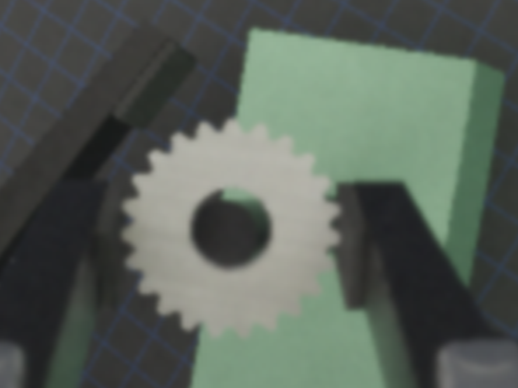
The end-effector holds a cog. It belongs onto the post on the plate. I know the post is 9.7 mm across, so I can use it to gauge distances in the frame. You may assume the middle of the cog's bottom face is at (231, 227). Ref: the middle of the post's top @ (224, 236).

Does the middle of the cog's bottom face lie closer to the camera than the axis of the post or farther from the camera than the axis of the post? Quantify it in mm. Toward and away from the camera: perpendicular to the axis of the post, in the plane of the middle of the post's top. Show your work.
Leading end at (231, 227), post at (224, 236)
Gap along the axis ≈ 6.3 mm
Pushed straight on, it lands at (252, 225)
Its miss has a component of 28.9 px closer to the camera
Scale that way ≈ 6.92 px/mm
Offset = 28.9 / 6.92 = 4.2 mm
Answer: Closer, 4.2 mm
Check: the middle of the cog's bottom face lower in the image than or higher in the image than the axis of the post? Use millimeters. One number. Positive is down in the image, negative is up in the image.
-1.0
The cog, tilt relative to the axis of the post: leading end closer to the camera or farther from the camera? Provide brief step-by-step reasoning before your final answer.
Leading end at (231, 227)
10 mm back along its center line: (231, 230)
If it were straight, that would be at (194, 230)
The difference has a component of 33.0 px closer to the camera
At about 7.69 px/mm, that's 33.0 / 7.69 = 4.3 mm
Its back end leans asin(4.3 / 10) = 25° that way, so its leading end points farther from the camera
Answer: Farther
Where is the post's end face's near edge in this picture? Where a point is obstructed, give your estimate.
(257, 232)
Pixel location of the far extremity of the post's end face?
(191, 239)
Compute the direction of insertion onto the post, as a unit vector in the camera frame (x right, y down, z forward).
[0.43, 0.08, 0.90]
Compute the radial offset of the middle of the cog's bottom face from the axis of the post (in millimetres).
4.3 mm
